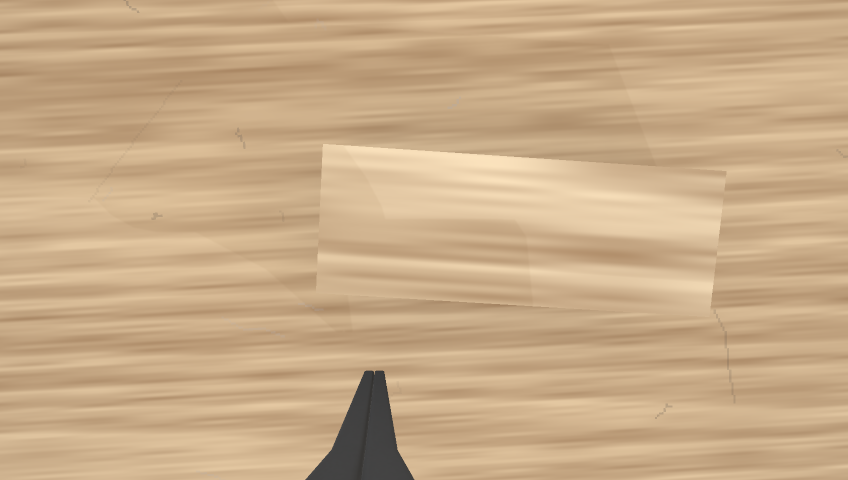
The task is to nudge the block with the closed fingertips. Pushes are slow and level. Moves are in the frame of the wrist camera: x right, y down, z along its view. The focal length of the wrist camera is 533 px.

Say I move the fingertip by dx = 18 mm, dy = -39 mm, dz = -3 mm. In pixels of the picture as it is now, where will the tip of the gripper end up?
(445, 243)

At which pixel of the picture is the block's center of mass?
(507, 227)

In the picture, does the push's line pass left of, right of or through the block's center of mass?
Left of it

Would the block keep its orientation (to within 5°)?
No.
